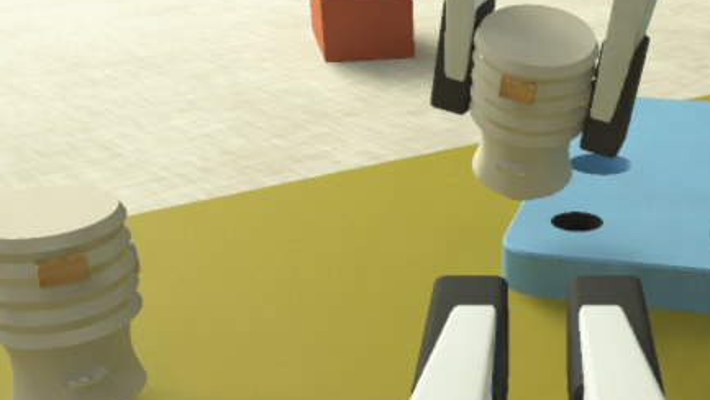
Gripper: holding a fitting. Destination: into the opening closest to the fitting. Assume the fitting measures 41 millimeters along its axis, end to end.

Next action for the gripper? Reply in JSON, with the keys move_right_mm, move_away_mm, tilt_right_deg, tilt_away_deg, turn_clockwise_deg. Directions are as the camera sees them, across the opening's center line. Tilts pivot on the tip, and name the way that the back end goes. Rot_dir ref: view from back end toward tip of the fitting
{"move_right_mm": 13.9, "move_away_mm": 3.0, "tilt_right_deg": -5, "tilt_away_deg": 18, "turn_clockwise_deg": 0}
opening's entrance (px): [576, 221]
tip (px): [520, 184]
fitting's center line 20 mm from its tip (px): [528, 115]
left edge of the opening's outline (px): [550, 221]
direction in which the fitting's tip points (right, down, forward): [-0.10, 0.71, 0.70]
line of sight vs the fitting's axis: 51°
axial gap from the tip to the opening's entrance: 10.4 mm
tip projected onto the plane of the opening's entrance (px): [520, 225]
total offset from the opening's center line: 14.2 mm
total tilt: 19°
